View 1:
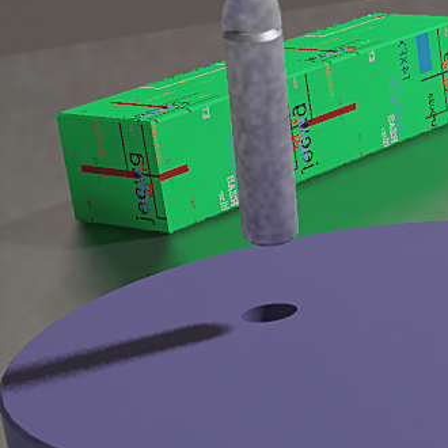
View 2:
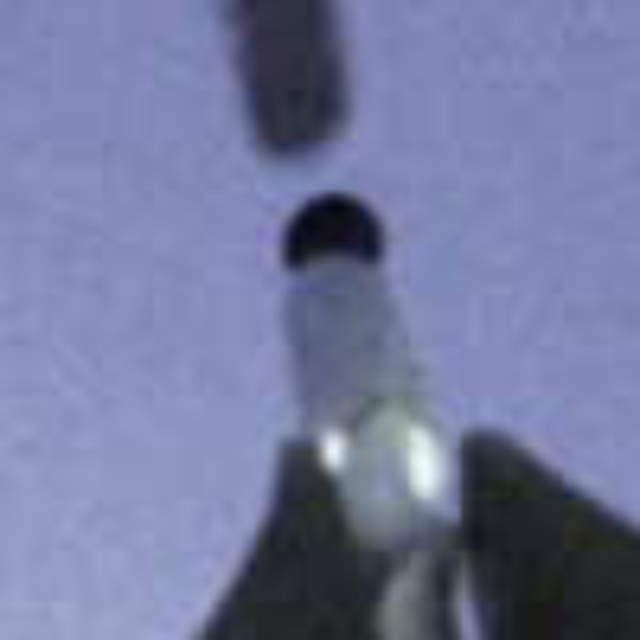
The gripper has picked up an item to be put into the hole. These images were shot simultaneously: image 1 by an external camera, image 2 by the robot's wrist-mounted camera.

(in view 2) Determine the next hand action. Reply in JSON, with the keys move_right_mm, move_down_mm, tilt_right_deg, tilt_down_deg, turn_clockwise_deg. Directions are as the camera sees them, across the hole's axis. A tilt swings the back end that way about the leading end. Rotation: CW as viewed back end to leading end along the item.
{"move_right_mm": 2.7, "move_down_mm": -1.5, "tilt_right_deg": 10, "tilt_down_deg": -2, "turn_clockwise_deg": 0}
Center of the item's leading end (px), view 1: [270, 236]
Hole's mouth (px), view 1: [269, 312]
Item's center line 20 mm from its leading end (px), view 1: [258, 99]
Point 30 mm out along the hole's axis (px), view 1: [236, 102]
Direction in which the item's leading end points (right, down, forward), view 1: [0.01, 0.89, 0.46]
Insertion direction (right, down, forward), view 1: [0.10, 0.94, 0.32]
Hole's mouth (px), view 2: [333, 245]
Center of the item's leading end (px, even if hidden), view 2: [336, 306]
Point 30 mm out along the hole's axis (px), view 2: [455, 356]
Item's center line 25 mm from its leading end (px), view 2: [369, 434]
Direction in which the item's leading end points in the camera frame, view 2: [-0.04, -0.35, 0.94]
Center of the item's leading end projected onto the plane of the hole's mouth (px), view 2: [297, 266]
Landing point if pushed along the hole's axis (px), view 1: [283, 316]
